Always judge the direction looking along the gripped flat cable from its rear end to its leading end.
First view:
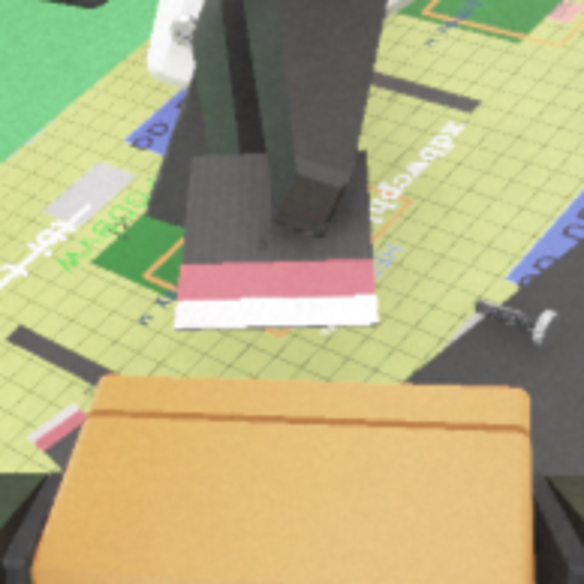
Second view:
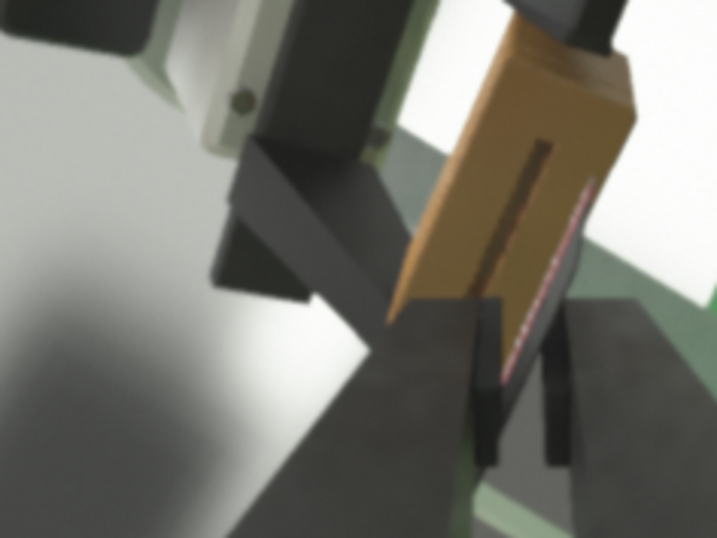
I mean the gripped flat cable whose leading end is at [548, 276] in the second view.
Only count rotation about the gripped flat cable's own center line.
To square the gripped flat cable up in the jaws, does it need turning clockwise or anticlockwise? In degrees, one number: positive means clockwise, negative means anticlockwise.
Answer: -23
